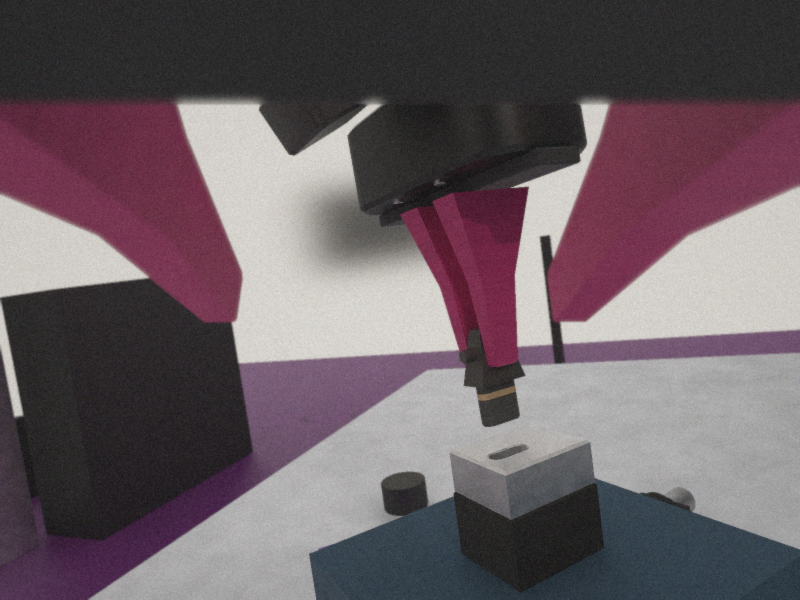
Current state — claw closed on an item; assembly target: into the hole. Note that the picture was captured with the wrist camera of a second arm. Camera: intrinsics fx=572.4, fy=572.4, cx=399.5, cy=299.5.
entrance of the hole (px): [508, 451]
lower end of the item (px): [501, 421]
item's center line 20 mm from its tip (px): [493, 376]
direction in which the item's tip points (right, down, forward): [0.17, 0.98, 0.02]
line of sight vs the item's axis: 75.5°
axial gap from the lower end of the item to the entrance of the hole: 11.8 mm
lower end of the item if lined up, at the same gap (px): [505, 425]
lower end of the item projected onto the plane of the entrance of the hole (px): [504, 447]
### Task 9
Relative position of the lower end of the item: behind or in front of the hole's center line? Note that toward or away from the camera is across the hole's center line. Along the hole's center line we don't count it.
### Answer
behind
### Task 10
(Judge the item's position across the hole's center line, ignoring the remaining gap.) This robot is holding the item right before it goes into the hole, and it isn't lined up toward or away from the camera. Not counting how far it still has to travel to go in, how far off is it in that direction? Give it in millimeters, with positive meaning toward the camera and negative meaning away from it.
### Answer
-5.8 mm
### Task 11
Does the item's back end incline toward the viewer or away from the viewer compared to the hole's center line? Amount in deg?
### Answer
away, 3.1°
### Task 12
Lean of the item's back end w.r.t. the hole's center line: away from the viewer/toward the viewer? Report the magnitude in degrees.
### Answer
away, 3.1°
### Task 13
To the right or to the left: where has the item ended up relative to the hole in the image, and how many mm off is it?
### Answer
To the left, 1.3 mm
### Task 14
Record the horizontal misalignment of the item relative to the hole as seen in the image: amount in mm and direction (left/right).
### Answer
1.3 mm left
